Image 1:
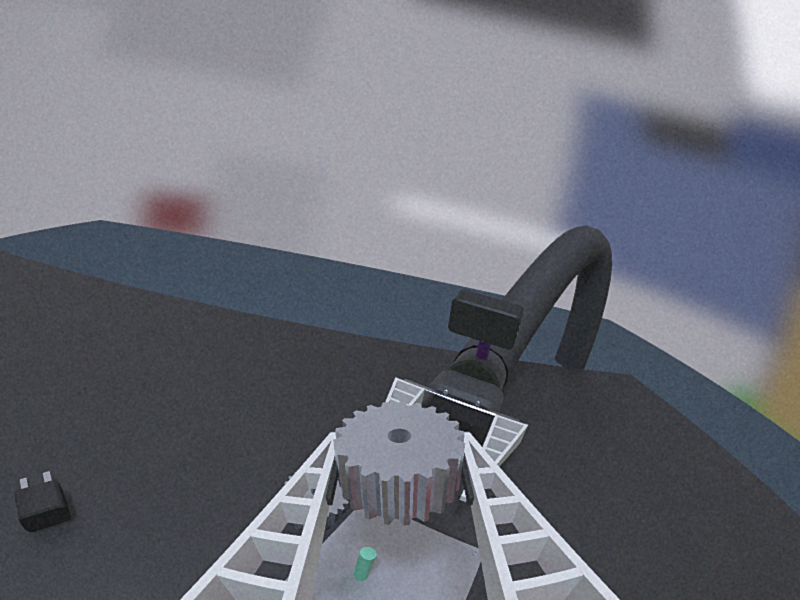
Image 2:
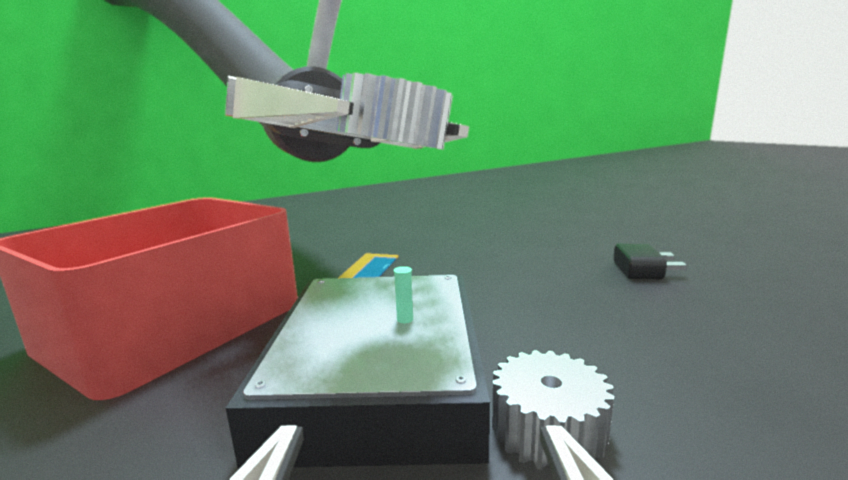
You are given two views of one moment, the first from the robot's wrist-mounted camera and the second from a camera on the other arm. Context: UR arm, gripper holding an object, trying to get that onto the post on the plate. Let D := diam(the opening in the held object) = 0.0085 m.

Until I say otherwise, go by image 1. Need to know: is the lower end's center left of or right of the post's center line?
Right
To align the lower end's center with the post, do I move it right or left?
Left
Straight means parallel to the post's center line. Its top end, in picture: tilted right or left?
left
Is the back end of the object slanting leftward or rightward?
It slants leftward.
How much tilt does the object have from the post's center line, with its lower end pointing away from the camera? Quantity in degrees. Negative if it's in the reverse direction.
+3
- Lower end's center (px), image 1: (399, 479)
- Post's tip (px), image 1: (368, 553)
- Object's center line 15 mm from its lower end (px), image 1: (399, 451)
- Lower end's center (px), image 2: (390, 140)
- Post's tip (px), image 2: (402, 269)
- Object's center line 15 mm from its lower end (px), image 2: (395, 104)
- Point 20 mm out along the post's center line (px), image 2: (400, 229)
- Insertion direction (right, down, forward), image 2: [0.03, 0.95, 0.30]
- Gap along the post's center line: 60 mm
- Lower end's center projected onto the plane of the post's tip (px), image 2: (397, 270)
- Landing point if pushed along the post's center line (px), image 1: (372, 555)
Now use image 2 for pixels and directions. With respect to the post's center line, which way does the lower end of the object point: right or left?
Left
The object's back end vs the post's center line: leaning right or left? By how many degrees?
12° right
